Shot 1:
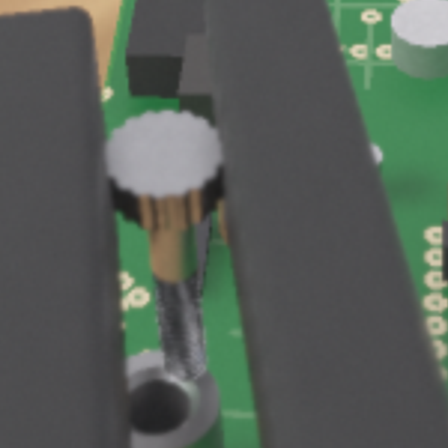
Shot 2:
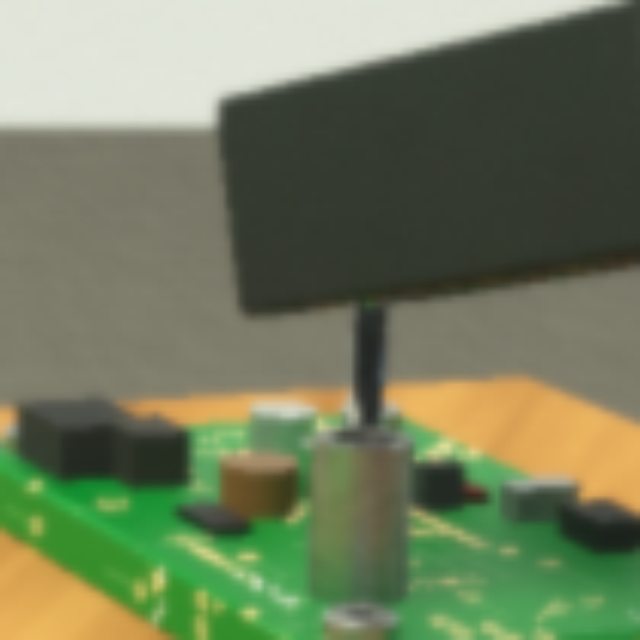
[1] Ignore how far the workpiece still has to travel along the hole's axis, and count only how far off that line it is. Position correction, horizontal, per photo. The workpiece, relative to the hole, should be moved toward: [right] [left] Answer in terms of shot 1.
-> Left
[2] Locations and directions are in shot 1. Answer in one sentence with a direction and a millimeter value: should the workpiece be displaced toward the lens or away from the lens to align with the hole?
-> It should be displaced 3 mm toward the lens.
